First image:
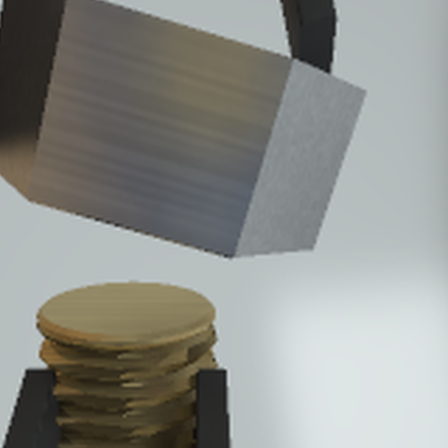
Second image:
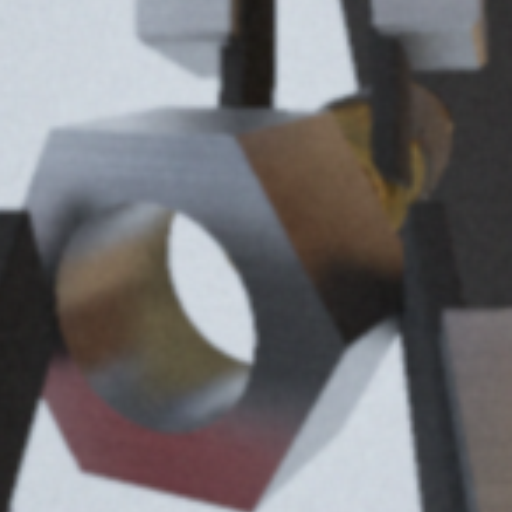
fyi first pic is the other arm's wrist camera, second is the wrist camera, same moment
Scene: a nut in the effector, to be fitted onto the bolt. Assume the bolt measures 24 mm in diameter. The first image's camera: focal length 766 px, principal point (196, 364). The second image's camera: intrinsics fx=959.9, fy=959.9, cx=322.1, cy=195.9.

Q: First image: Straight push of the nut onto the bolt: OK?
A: No. Tilt the nut's rear end 15.8° to the left, pivoting on its leading end. Shift the nut 2.9 mm to the left and 3.0 mm nearer to the camera. Then guide it straight on.

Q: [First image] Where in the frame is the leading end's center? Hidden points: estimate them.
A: (146, 204)

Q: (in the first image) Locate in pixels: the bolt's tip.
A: (126, 305)

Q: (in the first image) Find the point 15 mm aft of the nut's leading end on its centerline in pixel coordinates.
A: (177, 83)

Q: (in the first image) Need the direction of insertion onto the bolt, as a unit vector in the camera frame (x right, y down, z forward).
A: [0.00, 0.93, 0.38]

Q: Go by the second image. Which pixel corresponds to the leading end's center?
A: (253, 267)

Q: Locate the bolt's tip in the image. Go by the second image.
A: (296, 221)

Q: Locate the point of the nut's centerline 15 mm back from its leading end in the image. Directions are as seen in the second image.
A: (180, 304)

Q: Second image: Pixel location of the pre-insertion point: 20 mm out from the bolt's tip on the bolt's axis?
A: (256, 255)

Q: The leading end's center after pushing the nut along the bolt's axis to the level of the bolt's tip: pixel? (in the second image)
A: (278, 245)

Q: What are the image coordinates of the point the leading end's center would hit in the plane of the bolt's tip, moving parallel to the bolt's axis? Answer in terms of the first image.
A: (148, 297)
